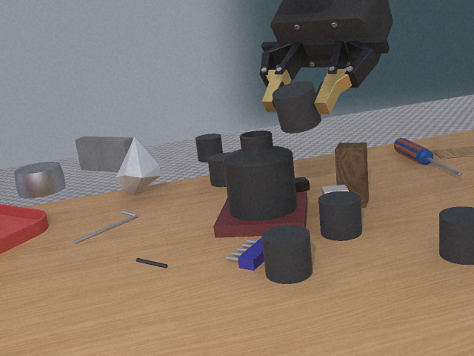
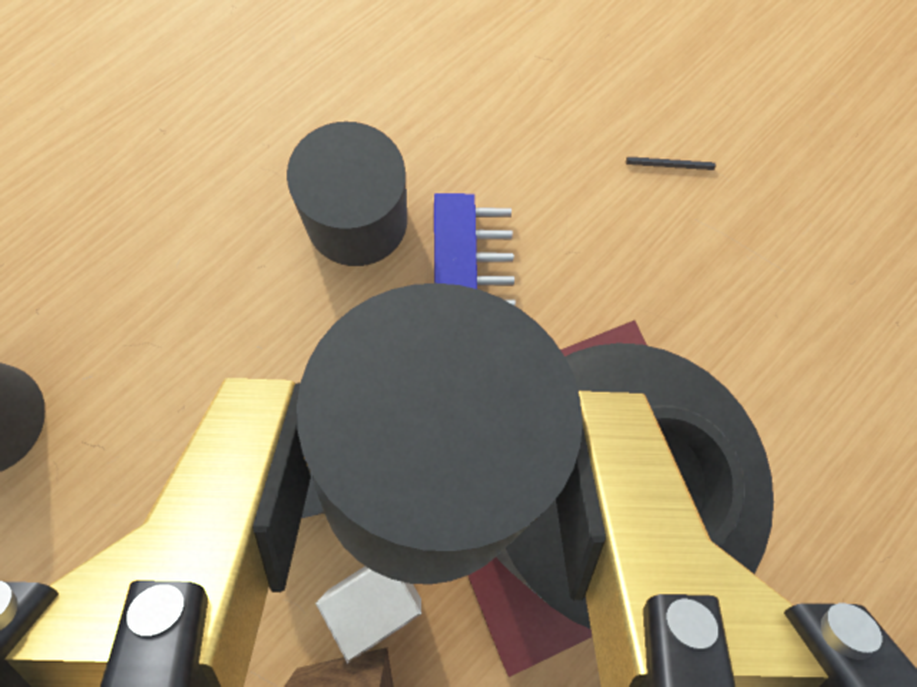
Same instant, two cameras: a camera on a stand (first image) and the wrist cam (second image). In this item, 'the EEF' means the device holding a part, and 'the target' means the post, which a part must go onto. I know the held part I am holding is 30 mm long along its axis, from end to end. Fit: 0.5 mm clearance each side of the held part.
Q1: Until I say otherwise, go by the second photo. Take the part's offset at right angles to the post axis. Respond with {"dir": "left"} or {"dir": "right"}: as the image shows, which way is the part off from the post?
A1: {"dir": "left"}
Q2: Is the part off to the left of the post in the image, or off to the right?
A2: It's off to the left.
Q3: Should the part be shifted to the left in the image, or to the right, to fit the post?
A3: It should be shifted to the right.
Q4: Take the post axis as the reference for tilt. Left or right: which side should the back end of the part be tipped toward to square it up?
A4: Left
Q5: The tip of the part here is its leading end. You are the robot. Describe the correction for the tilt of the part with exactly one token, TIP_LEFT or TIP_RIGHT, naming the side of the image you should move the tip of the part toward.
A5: TIP_RIGHT
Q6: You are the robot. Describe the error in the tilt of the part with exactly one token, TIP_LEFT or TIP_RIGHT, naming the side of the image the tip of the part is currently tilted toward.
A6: TIP_LEFT
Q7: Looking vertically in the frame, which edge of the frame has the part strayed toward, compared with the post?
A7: The top edge
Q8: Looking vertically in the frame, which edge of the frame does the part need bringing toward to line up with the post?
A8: The bottom edge
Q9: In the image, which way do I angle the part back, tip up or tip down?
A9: Tip up
